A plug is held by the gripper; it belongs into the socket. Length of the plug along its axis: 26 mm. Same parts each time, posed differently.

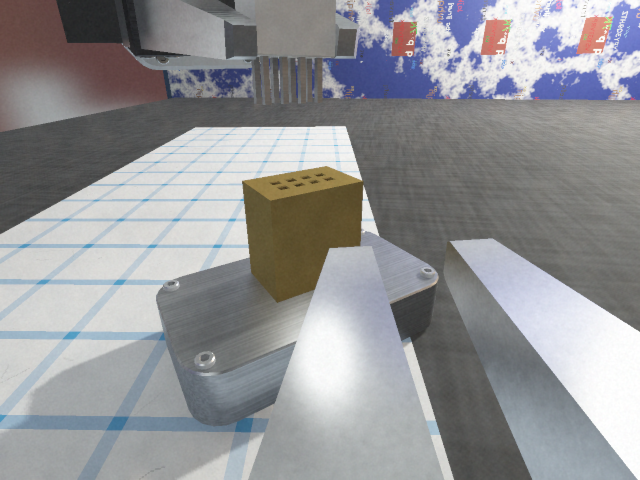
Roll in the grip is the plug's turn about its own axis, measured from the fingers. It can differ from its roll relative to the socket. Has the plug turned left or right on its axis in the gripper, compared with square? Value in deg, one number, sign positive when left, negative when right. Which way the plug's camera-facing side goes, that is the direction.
-2
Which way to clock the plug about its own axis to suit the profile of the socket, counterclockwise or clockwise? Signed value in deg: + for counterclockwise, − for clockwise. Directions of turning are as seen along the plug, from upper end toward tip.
-1
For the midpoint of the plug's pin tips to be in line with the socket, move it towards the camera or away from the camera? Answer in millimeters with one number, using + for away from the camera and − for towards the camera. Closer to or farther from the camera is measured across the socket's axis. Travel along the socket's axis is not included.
3.2
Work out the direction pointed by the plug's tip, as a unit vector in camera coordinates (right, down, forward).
[0.00, 0.92, 0.39]

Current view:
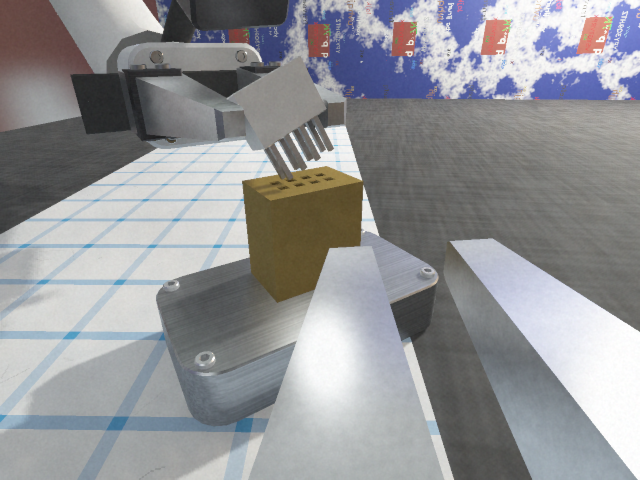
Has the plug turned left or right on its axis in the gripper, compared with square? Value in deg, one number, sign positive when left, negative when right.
4
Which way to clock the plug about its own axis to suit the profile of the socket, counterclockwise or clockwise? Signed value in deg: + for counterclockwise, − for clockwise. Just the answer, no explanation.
1
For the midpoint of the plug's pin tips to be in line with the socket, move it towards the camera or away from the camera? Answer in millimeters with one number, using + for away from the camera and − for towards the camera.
-0.7
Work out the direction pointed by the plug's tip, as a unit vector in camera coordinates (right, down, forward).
[0.47, 0.80, 0.38]

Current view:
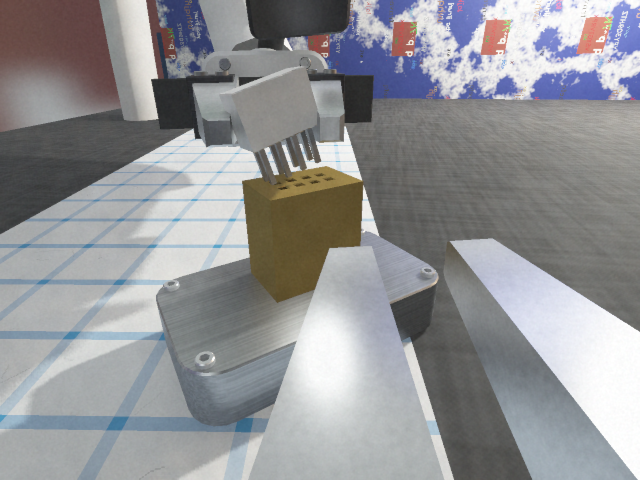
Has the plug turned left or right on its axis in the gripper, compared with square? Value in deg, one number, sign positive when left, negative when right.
-21
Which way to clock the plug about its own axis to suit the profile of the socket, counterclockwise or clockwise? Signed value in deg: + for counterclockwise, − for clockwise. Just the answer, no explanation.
2
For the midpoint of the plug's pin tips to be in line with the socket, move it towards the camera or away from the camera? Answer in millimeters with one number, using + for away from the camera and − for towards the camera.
-1.1
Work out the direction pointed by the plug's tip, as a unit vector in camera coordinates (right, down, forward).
[0.29, 0.83, 0.48]

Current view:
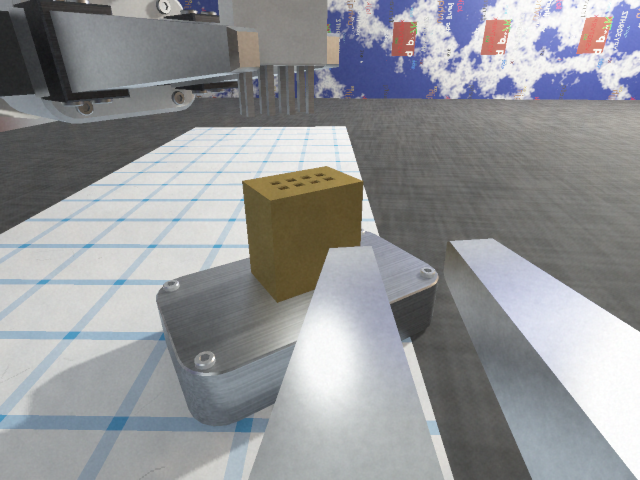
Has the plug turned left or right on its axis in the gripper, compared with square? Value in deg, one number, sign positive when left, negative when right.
25
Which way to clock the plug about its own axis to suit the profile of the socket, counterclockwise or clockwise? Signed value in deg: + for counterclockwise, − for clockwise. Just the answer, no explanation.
4
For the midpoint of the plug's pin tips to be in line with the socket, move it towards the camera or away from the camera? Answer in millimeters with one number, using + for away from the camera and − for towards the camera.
10.8
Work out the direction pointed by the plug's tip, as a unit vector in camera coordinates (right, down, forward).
[0.01, 0.92, 0.40]
